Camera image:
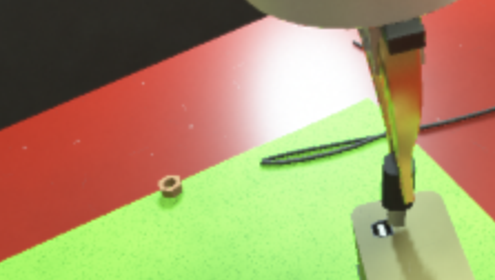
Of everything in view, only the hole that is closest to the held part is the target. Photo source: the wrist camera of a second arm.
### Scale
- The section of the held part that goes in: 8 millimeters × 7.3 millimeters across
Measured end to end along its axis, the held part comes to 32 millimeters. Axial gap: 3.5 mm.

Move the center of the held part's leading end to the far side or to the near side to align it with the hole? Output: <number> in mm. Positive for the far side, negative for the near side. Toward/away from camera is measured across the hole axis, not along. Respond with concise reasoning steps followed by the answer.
Tip at [395, 220], hole at [381, 228]
Gap along the axis ≈ 3.5 mm
Pushed straight in, it lands at [396, 225]
Its miss has a component of 1.9 px to the far side
Scale that way ≈ 1.77 px/mm
Offset = 1.9 / 1.77 = 1.1 mm
=> -1.1
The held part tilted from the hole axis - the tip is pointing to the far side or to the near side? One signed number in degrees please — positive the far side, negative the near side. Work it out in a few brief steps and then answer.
If it were straight, the held part would be seen about 41° from end-on
It's seen about 44° from end-on
Its upper end leans 44 - 41 = 3° to the far side, so its tip points to the near side
=> -3
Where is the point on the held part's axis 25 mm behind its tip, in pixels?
[398, 176]
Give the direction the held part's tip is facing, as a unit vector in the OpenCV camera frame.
[-0.02, 0.71, 0.70]
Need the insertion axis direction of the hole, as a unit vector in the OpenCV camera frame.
[0.08, 0.67, 0.74]
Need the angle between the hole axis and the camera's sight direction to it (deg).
40 degrees
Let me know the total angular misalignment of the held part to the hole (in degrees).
7 degrees
